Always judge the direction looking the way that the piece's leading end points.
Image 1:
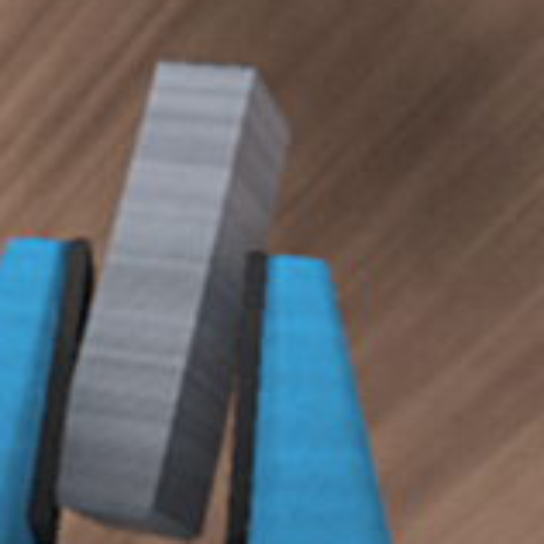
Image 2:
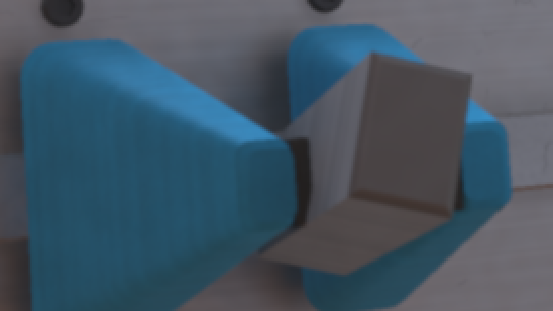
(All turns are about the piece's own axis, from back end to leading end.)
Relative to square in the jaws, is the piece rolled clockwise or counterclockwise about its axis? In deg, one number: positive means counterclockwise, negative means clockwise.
18.1
